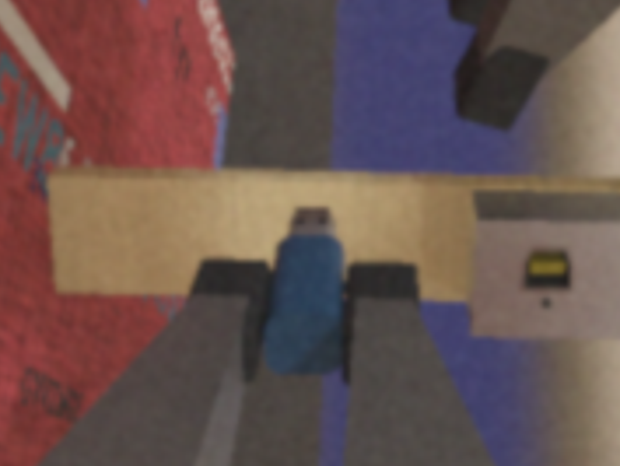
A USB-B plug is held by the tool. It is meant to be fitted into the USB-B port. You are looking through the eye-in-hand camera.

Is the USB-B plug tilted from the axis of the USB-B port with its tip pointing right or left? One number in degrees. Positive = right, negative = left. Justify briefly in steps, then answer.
Tip at (312, 225)
30 mm back along its center line: (305, 327)
If it were straight, that would be at (294, 324)
The difference has a component of 10.2 px right
At about 7.13 px/mm, that's 10.2 / 7.13 = 1.4 mm
Its rear end leans asin(1.4 / 30) = 3° that way, so its tip points left
So: -3
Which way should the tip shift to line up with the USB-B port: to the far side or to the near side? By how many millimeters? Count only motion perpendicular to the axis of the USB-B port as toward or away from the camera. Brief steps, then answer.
Tip at (312, 225), USB-B port at (548, 269)
Gap along the axis ≈ 8.7 mm
Pushed straight in, it lands at (316, 203)
Its miss has a component of 85.4 px to the near side
Scale that way ≈ 5.01 px/mm
Offset = 85.4 / 5.01 = 17.0 mm
So: 17.0 mm to the far side
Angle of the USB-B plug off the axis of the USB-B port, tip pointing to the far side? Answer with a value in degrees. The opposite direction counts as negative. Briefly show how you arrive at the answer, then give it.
Tip at (312, 225)
30 mm back along its center line: (305, 327)
If it were straight, that would be at (294, 324)
The difference has a component of 3.6 px to the far side
At about 6.4 px/mm, that's 3.6 / 6.4 = 0.6 mm
Its rear end leans asin(0.6 / 30) = 1° that way, so its tip points to the near side
So: -1
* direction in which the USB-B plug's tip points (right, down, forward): [-0.04, -0.25, 0.97]
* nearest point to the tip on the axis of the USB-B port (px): (556, 295)
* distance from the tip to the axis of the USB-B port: 44.3 mm
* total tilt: 3°
